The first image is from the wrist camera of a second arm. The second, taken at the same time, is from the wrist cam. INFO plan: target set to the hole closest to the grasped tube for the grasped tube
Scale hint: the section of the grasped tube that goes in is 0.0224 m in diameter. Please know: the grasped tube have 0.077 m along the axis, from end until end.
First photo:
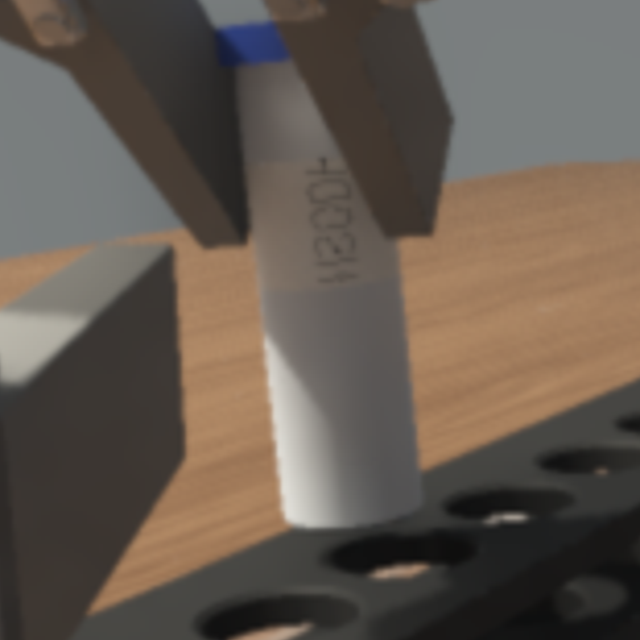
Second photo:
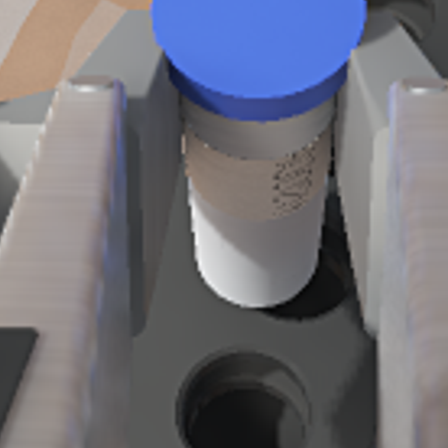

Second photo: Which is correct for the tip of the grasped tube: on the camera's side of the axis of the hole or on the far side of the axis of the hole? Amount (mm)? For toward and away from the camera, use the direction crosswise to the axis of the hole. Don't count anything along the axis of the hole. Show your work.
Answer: The second photo: leading end at [257, 251], hole at [297, 259]
The first photo: leading end at [354, 513], hole at [406, 551]
Let g be the gap along the axis, d the offset away from the second photo's camera, and s the offset to the right in the second photo
s ≈ -7.6 mm
In the second photo it looks 0.8 mm out along the axis: 0.39 g + 0.92 d + 0.04 s = 0.8
In the first photo it looks 6.8 mm out along the axis: 0.96 g + 0.27 d - 0.11 s = 6.8
Solving: g = 6.7 mm, d = -1.6 mm
Answer: Camera's side, 1.6 mm
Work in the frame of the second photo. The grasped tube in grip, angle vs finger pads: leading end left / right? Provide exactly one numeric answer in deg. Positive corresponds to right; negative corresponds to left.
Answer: 0
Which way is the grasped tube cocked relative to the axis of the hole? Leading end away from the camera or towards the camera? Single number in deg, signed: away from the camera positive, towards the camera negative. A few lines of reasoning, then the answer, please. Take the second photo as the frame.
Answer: Leading end at [257, 251]
50 mm back along its center line: [257, 114]
If it were straight, that would be at [257, 114]
The difference has a component of 0.0 px towards the camera
At about 5.99 px/mm, that's 0.0 / 5.99 = 0.0 mm
Its tail end leans asin(0.0 / 50) = 0° that way
Answer: 0
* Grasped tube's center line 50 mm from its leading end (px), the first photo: [321, 200]
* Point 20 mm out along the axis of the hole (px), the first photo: [394, 429]
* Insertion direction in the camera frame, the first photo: [0.09, 0.97, 0.21]
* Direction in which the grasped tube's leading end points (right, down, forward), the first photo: [0.09, 0.97, 0.21]
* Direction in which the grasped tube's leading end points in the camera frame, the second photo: [0.02, 0.50, 0.87]
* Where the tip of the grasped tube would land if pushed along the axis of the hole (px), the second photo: [257, 265]
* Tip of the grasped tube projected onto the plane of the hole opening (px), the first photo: [358, 553]
